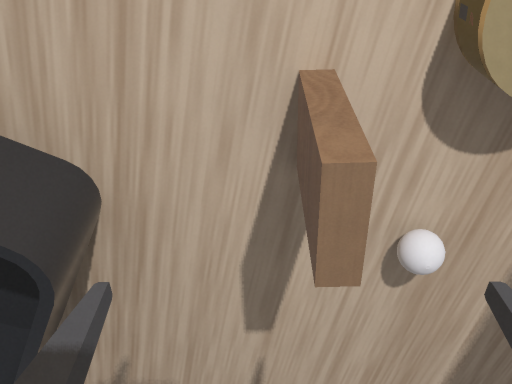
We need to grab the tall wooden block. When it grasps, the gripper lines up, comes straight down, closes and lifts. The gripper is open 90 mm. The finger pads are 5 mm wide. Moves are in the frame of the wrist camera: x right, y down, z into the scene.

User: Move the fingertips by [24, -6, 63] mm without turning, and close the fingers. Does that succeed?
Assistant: No.
